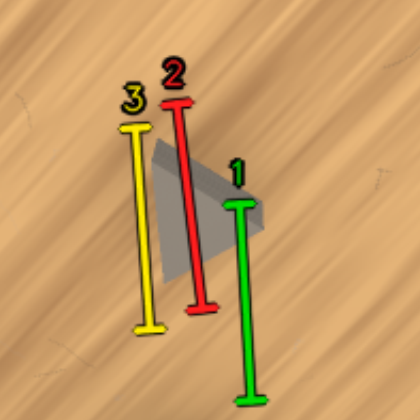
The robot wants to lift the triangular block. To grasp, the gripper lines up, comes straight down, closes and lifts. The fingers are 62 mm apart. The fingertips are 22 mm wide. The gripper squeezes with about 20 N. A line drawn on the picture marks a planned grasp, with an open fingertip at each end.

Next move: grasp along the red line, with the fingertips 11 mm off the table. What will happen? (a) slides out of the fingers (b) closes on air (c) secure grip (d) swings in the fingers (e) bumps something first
c
